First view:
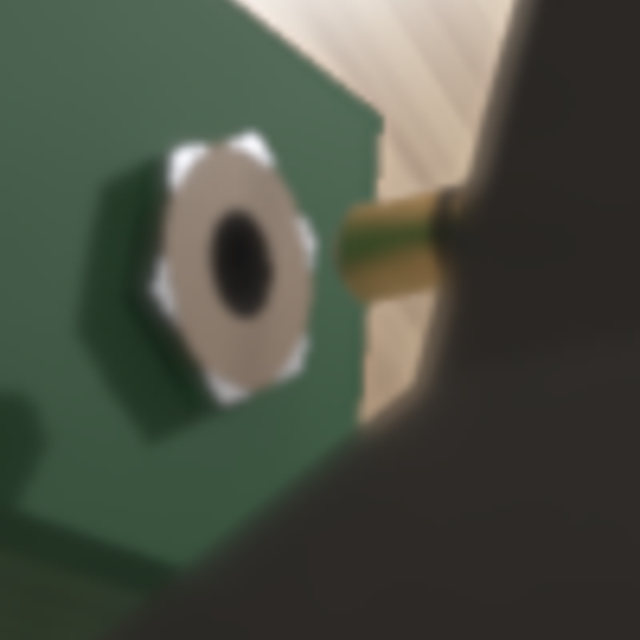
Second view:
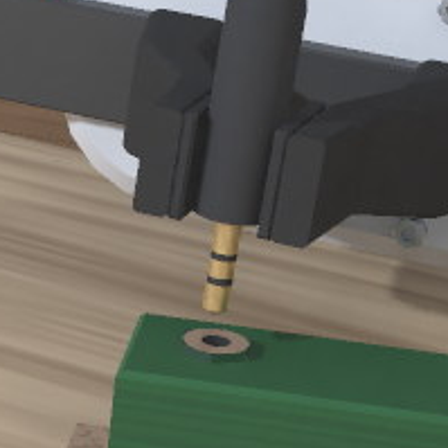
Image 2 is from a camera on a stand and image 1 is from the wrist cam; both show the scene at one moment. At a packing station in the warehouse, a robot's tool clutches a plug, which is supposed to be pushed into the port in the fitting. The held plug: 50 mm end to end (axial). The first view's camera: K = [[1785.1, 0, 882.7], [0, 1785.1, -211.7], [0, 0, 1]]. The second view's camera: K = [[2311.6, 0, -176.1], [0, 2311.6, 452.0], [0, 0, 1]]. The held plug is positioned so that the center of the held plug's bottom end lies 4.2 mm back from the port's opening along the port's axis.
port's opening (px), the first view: [240, 263]
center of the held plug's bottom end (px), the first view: [353, 257]
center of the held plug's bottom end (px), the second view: [214, 310]
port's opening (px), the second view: [216, 341]
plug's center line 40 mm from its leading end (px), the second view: [263, 23]
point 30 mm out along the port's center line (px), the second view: [241, 131]
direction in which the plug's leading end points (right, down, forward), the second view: [-0.09, 0.91, 0.40]
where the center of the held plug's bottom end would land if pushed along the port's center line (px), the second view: [210, 339]
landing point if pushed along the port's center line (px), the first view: [251, 281]

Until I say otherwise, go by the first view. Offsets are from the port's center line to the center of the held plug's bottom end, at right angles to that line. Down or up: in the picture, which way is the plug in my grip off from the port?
down

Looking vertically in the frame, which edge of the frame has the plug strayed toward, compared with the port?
The bottom edge

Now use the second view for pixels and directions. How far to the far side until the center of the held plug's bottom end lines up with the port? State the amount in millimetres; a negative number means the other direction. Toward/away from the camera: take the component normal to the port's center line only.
-0.5

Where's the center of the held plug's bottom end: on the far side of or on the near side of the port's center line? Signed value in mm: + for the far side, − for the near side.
0.5

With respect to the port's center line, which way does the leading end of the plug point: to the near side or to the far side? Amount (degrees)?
near side, 2°
